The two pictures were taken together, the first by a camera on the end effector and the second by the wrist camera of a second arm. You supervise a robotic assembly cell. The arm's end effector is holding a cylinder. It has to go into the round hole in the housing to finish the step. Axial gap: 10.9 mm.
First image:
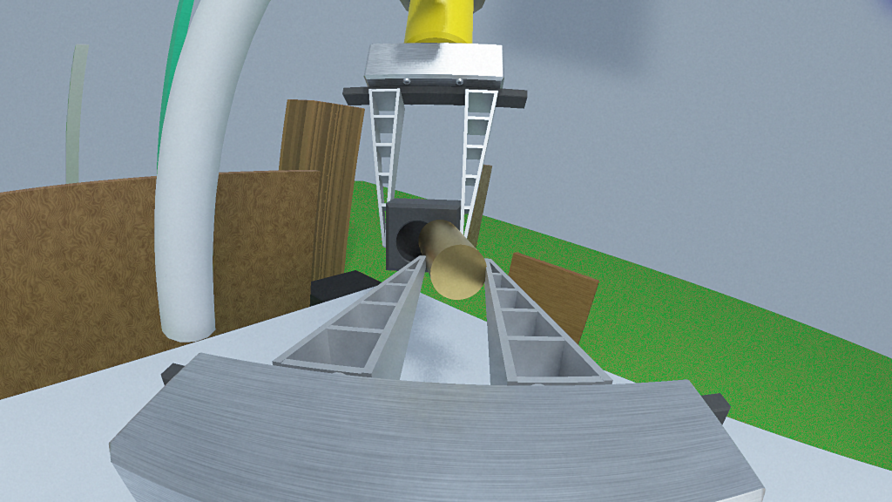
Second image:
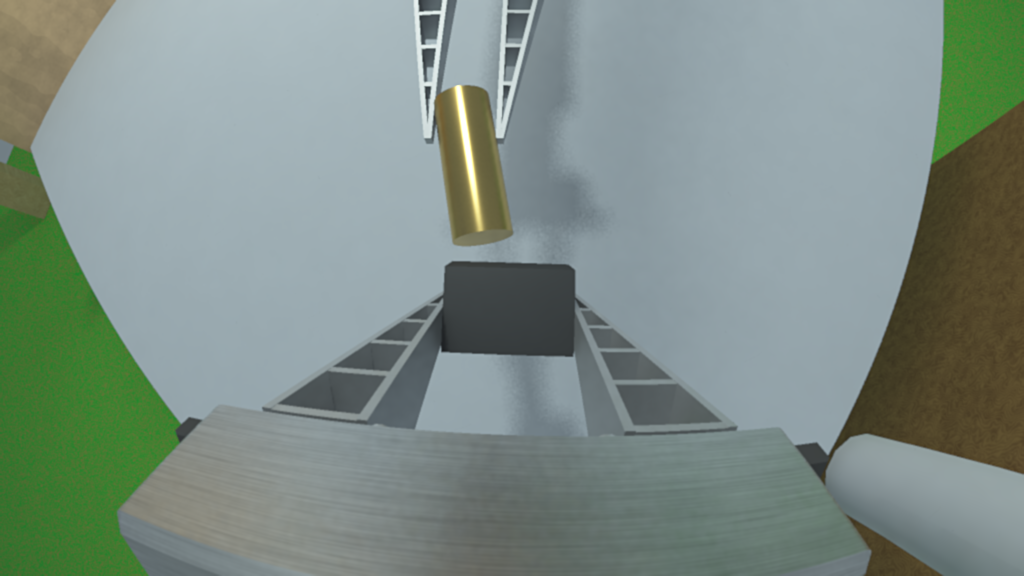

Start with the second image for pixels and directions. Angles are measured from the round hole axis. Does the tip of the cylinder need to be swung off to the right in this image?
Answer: No.
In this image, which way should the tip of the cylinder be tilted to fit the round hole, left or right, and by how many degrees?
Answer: Left, 11.5 degrees
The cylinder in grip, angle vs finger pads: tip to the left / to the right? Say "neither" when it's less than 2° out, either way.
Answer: Right
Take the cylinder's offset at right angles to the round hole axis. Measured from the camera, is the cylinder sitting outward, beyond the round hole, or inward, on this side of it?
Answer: Inward
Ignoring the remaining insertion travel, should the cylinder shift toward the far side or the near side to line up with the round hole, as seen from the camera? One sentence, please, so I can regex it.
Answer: It should shift toward the far side.
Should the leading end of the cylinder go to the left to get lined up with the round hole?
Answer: No
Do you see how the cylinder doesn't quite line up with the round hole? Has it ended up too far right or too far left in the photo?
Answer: It's ended up too far left.
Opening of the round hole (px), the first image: [417, 242]
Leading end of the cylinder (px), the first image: [439, 240]
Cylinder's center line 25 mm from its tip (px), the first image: [446, 252]
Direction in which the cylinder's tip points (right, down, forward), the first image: [-0.15, -0.24, 0.96]
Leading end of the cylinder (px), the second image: [482, 238]
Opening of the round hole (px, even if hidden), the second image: [518, 270]
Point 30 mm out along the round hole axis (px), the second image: [521, 192]
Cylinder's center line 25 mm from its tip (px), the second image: [472, 174]
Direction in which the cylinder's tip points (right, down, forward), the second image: [0.17, 0.98, -0.11]
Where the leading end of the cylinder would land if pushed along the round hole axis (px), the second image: [481, 268]
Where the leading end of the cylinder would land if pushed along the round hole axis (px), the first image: [440, 236]
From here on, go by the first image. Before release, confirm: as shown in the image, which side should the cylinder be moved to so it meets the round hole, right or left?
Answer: Left
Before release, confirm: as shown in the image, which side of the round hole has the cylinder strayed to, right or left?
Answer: Right
